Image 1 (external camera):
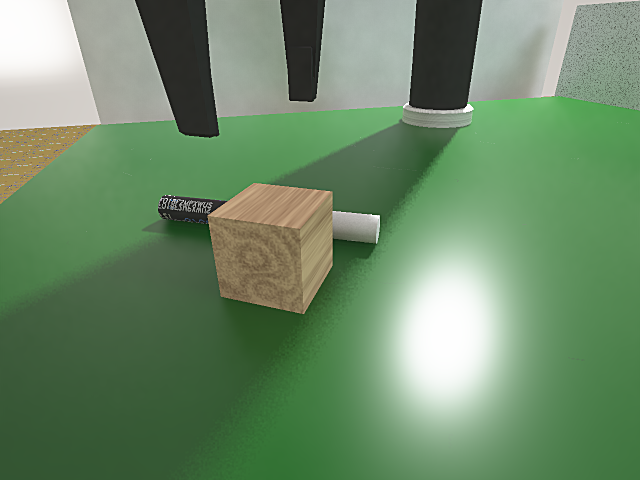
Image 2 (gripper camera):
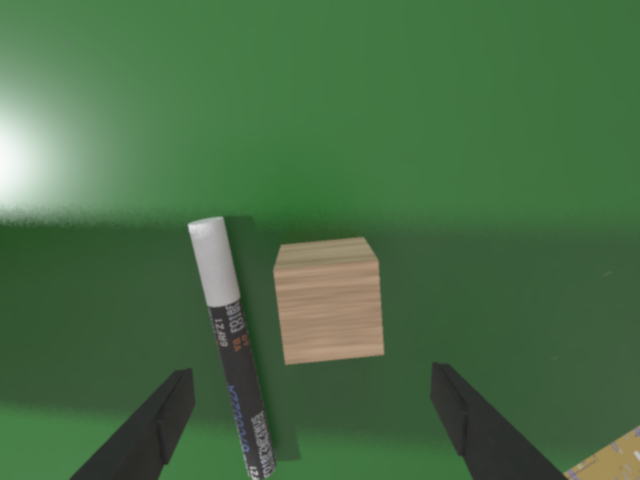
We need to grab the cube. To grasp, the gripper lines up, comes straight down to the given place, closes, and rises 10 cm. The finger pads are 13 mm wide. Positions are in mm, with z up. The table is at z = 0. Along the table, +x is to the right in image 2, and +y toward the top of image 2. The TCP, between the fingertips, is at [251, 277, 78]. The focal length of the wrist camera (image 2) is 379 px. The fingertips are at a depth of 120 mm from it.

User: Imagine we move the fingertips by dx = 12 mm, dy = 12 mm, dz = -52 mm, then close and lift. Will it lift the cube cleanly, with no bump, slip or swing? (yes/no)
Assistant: yes

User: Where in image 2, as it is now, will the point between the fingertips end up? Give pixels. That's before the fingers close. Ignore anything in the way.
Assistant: [338, 288]

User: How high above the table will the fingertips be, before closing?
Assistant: 26 mm

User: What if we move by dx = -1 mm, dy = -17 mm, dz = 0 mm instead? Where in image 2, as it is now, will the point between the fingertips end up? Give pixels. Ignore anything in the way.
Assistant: [310, 429]

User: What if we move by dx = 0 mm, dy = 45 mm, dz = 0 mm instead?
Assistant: [312, 245]

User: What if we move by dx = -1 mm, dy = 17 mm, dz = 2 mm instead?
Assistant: [310, 334]

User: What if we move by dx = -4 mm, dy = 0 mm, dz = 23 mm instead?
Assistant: [298, 435]
